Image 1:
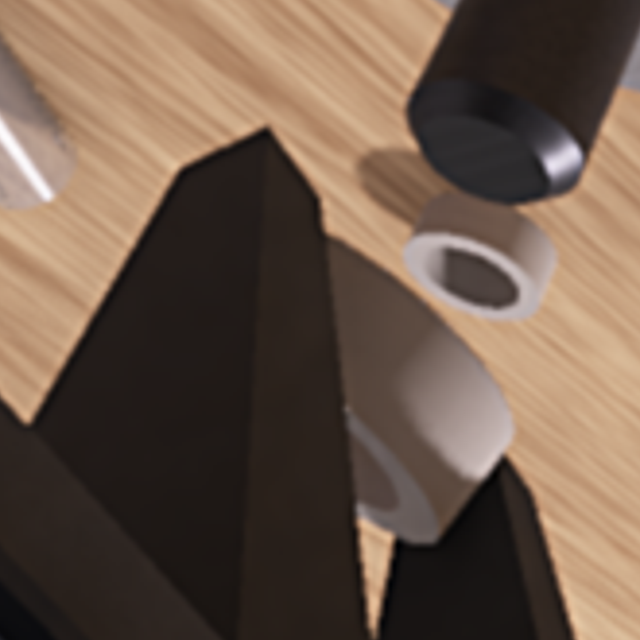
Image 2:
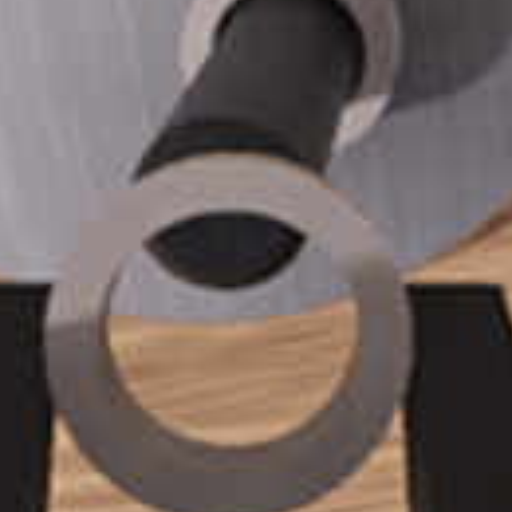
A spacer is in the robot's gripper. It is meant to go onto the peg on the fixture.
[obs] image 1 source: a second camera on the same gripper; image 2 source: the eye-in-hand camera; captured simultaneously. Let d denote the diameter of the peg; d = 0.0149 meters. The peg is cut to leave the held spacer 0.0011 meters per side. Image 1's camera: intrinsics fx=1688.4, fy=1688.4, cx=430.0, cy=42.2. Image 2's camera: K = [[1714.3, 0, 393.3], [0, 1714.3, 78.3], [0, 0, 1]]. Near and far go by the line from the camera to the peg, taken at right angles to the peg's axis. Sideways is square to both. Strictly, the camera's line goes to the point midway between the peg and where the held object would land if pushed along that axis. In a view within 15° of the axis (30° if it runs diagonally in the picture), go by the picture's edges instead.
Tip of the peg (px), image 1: (483, 161)
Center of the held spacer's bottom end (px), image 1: (378, 331)
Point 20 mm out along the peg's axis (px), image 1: (383, 381)
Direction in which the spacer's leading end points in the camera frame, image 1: [0.60, -0.67, 0.43]
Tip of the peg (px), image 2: (218, 212)
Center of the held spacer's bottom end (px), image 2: (233, 322)
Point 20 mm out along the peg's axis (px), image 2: (175, 308)
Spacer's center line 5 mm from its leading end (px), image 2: (231, 333)
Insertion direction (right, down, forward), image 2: [0.05, -0.25, 0.97]
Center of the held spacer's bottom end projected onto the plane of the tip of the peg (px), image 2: (264, 232)
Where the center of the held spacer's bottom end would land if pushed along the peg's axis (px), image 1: (472, 129)

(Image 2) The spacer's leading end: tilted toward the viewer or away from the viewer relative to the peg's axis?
Away

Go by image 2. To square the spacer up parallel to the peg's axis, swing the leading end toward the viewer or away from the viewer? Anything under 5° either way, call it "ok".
Toward

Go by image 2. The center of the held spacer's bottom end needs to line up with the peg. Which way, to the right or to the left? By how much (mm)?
4.0 mm left

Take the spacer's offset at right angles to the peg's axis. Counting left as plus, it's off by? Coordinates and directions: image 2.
-4.0 mm

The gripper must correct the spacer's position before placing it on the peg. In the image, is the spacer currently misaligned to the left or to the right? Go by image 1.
To the left

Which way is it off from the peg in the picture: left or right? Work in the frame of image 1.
Left

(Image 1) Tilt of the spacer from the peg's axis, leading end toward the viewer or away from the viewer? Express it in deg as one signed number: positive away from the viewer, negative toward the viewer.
-6.7

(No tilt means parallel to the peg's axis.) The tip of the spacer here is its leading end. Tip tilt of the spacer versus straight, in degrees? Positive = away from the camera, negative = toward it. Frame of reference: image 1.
-6.7°
